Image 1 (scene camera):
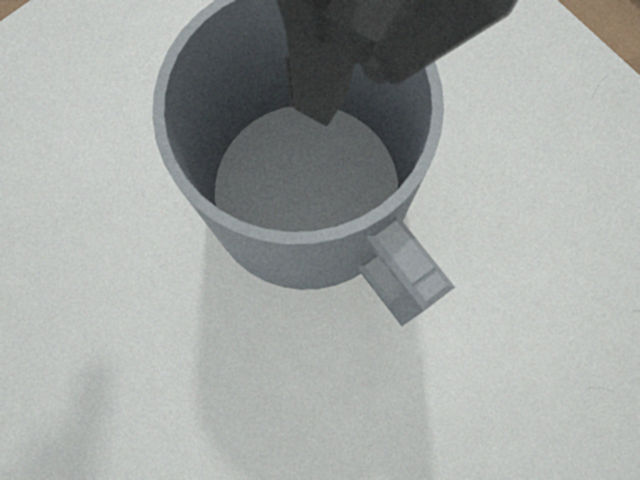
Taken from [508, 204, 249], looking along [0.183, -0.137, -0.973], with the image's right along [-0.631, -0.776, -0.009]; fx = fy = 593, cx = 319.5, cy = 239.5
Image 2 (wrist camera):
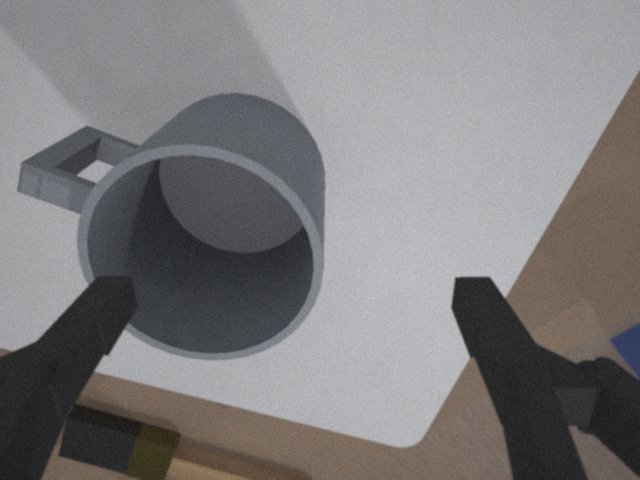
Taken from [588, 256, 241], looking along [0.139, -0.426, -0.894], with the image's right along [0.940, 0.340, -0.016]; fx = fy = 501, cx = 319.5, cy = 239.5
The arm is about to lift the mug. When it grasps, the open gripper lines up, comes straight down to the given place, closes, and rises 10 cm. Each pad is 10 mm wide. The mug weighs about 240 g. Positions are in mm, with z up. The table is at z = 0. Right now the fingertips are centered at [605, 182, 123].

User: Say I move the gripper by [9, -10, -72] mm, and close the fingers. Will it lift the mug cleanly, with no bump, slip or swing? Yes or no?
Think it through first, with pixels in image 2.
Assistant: Open fingertips: [211, 223] and [424, 224]
Their height above the table: 51 mm
Way in: clear.
The fingers overlap it by 37 mm from their tips.
Width at the pads: 3 mm
Once gripped, the pads press on it head-on.
Weight: about 240 g
Center of mass: [214, 203], 47 mm horizontally from the middle of where it's gripped
The pads can hold that.
Answer: Yes

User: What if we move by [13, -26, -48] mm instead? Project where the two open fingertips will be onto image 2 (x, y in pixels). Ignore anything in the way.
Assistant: [197, 288] and [425, 288]

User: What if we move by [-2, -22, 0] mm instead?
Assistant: [116, 347] and [414, 348]
